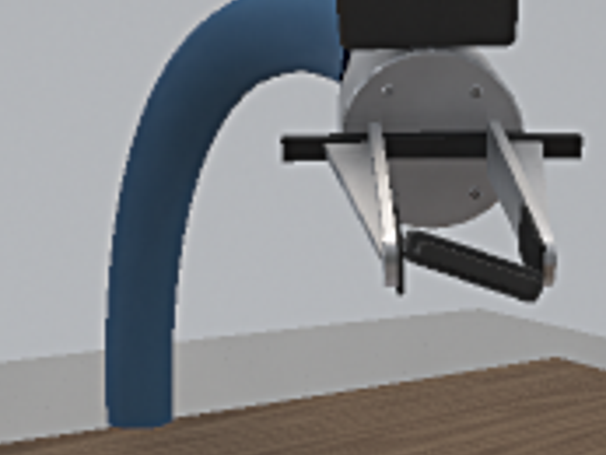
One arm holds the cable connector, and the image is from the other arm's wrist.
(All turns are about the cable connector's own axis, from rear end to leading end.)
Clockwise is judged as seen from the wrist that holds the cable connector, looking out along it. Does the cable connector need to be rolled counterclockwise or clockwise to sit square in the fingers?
clockwise

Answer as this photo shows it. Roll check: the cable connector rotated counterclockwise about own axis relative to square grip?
no

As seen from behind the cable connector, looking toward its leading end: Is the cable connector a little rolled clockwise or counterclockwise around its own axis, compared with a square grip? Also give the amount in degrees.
counterclockwise, 19 deg

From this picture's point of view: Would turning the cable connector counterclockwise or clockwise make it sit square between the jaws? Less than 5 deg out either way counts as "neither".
counterclockwise
